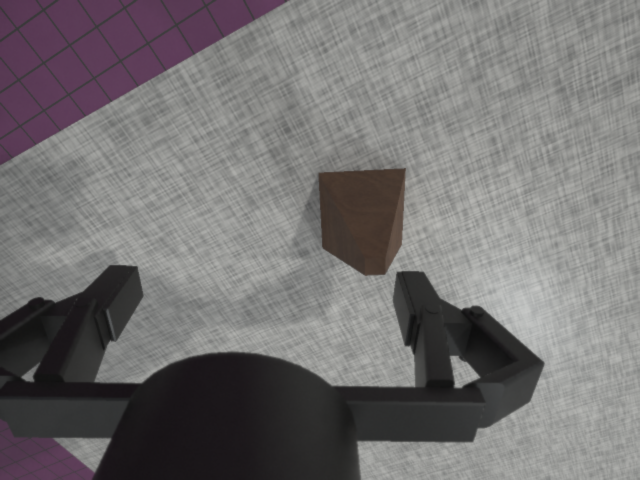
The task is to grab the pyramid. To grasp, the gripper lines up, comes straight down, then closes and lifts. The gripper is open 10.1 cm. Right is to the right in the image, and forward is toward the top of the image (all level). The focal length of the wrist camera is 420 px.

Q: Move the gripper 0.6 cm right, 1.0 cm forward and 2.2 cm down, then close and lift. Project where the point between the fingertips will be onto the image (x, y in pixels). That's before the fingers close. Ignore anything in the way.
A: [286, 234]

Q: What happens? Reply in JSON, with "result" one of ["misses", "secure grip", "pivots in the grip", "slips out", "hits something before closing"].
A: {"result": "secure grip"}
